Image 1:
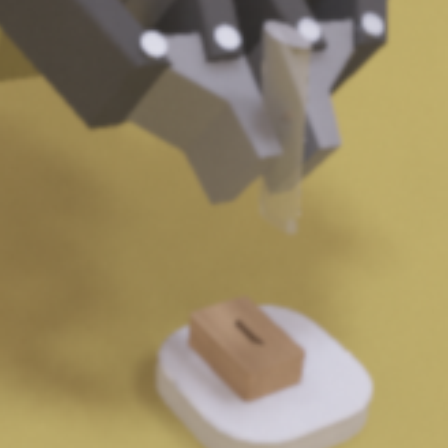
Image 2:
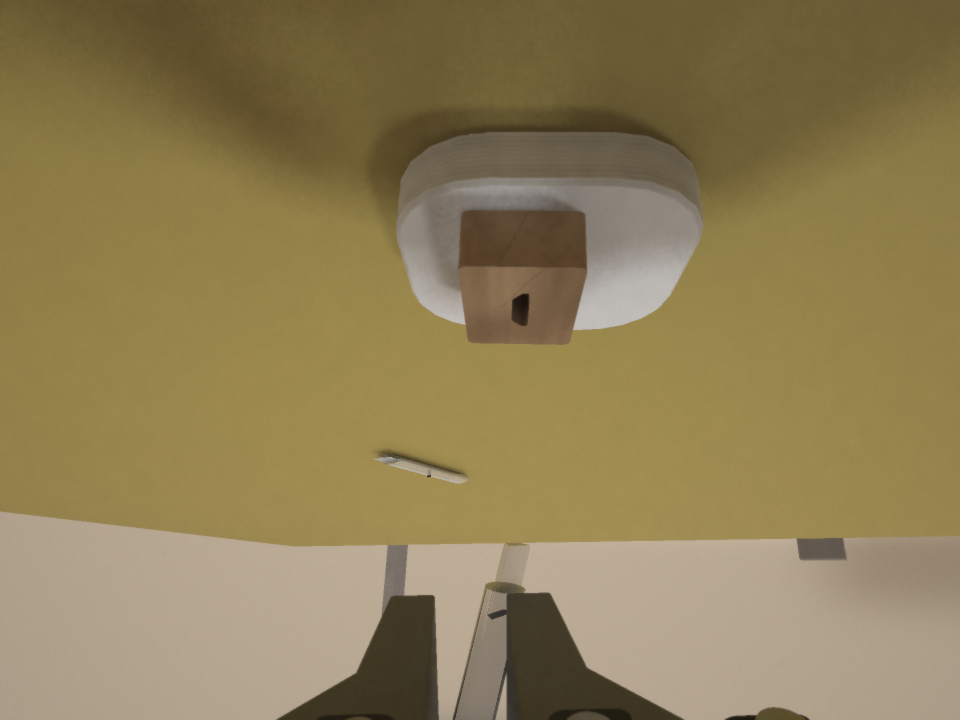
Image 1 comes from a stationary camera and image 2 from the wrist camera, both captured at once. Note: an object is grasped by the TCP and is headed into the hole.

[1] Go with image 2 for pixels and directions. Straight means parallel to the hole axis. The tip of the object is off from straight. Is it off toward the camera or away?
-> toward
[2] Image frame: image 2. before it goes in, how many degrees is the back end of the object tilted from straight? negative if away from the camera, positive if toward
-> -10°
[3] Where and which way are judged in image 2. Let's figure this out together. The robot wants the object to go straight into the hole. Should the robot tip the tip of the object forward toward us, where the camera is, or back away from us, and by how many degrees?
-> Back away from us, 10 degrees.
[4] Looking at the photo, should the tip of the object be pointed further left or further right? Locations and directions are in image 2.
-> It should be pointed further left.
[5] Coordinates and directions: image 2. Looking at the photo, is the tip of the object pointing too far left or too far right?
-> It's pointing too far right.
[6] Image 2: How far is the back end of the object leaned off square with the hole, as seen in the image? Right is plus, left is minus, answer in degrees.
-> -13°
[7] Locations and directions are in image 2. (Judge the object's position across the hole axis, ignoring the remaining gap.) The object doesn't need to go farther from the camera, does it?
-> No, it doesn't.
